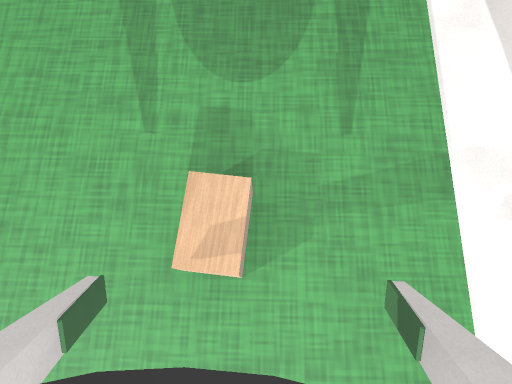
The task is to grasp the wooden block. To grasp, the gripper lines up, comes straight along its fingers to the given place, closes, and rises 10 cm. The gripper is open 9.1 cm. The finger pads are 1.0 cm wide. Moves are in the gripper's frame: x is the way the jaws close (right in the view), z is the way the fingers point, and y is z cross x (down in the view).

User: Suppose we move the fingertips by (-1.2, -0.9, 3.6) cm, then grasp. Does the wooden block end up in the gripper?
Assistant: Yes

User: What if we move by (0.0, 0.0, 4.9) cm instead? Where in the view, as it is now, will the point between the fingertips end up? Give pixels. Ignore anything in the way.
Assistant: (250, 235)

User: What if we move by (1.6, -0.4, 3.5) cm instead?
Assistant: (286, 238)

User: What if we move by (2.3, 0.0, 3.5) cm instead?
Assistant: (304, 247)
